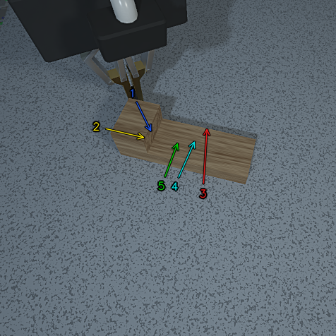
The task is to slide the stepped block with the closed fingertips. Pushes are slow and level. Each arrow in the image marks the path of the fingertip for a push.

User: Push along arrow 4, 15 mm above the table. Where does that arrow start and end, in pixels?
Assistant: From (178, 177) to (194, 142)

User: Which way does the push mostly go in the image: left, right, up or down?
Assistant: up

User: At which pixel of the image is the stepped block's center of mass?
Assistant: (175, 141)

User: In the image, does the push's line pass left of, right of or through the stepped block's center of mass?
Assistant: Right of it

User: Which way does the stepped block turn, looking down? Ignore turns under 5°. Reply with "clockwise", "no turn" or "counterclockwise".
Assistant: counterclockwise
